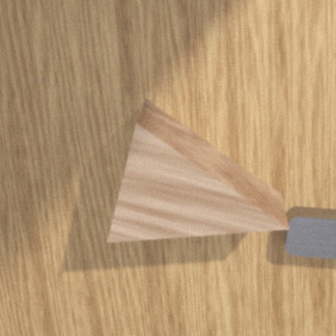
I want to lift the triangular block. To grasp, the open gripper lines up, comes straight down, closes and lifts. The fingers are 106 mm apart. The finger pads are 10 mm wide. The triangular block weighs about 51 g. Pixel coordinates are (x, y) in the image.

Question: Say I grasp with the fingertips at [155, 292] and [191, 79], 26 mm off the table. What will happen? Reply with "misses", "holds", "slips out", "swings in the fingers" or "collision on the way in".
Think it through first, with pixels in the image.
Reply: Way in: clear.
The fingers overlap it by 14 mm from their tips.
Width at the pads: 43 mm
Once gripped, the pads press on it about 20° from head-on.
Weight: about 51 g
Center of mass: [180, 183], 4 mm horizontally from the middle of where it's gripped
The pads can hold that.
Answer: holds
